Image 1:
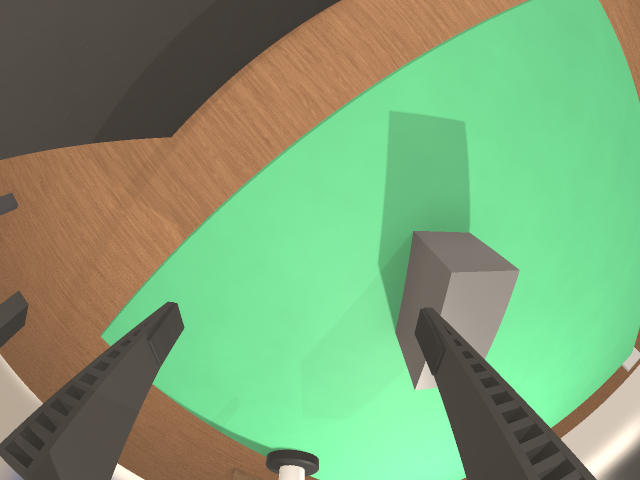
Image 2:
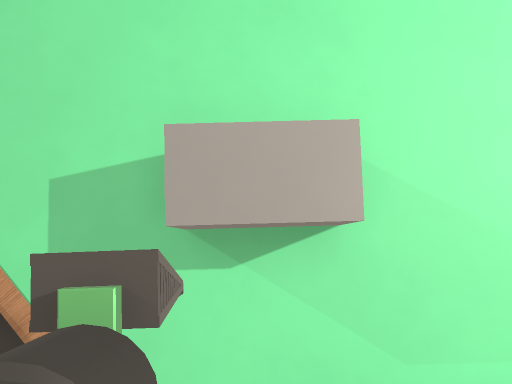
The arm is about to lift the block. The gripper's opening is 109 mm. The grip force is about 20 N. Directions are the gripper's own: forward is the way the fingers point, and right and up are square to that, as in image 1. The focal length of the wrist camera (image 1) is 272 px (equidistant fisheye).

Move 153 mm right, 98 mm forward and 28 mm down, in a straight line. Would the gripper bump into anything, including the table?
Yes

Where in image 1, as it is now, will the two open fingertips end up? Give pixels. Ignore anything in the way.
[424, 274] and [520, 270]

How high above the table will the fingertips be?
10 mm

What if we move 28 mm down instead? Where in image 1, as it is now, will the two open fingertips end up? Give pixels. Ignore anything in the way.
[195, 357] and [405, 363]

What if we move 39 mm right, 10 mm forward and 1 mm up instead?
[262, 307] and [478, 302]
